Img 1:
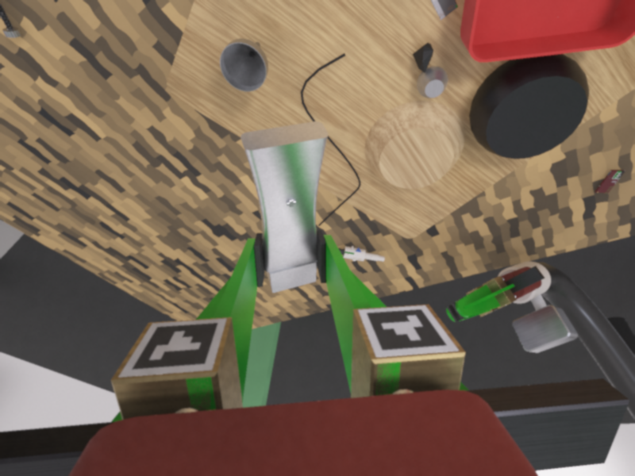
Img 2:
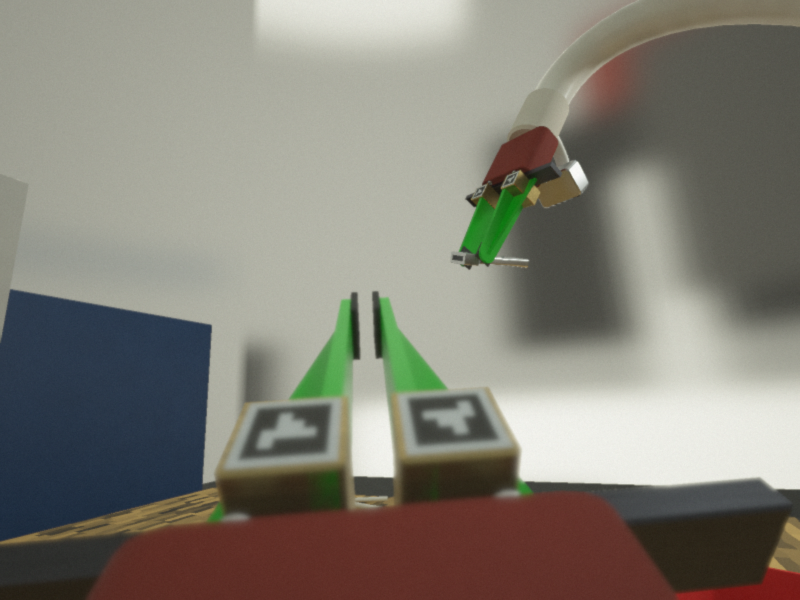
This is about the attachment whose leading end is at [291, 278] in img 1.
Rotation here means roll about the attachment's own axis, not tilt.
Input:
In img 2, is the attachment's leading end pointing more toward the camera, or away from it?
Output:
toward
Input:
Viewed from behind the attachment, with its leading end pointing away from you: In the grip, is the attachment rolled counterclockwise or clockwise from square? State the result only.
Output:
counterclockwise
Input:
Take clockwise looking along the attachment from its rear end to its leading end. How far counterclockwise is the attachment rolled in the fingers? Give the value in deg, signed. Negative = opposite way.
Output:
+13.3
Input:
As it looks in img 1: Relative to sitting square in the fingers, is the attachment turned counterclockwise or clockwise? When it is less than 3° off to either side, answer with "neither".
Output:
counterclockwise
